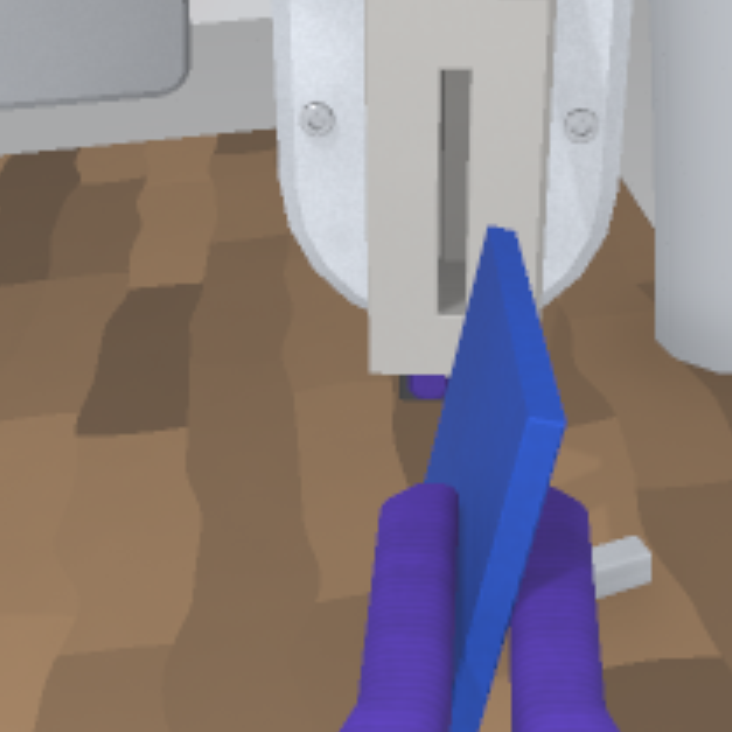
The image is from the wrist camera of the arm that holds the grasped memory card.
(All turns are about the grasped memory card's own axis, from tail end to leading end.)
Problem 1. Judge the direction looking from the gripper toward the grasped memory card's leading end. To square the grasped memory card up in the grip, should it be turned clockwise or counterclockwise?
counterclockwise
